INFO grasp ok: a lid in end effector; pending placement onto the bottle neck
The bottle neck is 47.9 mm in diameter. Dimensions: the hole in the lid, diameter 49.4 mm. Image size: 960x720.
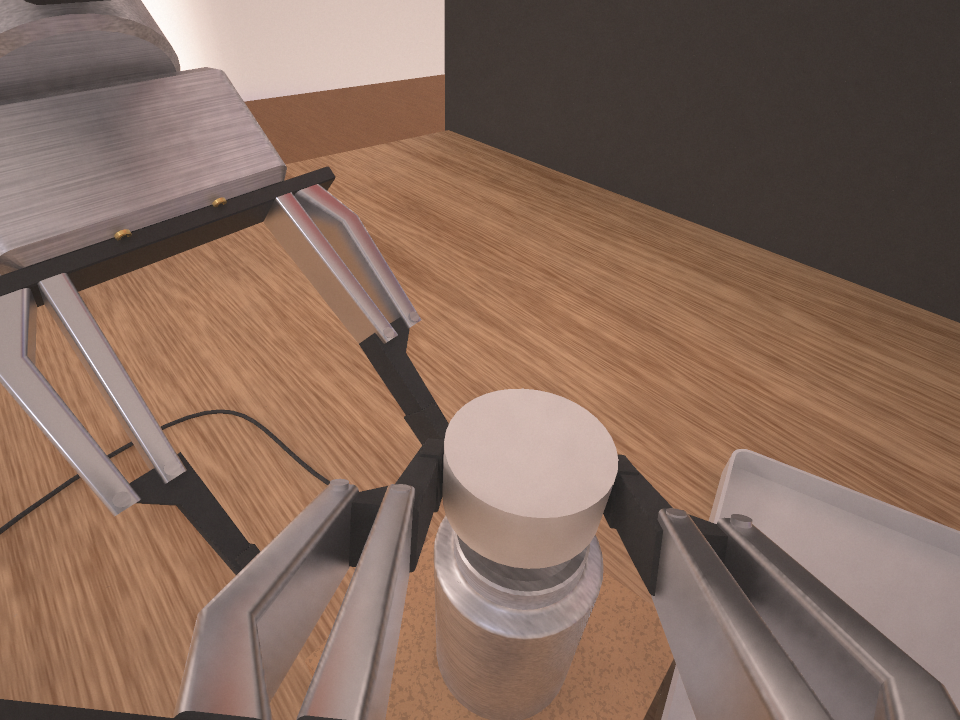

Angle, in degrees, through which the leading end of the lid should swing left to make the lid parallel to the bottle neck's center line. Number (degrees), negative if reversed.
-1

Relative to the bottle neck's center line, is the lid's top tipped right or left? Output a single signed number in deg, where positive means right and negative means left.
1

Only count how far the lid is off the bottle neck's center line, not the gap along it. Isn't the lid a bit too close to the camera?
No

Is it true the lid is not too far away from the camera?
No

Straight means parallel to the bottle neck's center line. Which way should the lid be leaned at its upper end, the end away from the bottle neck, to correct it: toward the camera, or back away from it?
Toward the camera

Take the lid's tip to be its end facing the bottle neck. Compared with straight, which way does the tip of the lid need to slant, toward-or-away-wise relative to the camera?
Away from the camera
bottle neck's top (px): (522,527)
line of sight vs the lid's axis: 39 degrees
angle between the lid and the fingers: 60 degrees
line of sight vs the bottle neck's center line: 33 degrees
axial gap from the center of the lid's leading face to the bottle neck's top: 15.1 mm
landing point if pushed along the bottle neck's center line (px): (517,522)
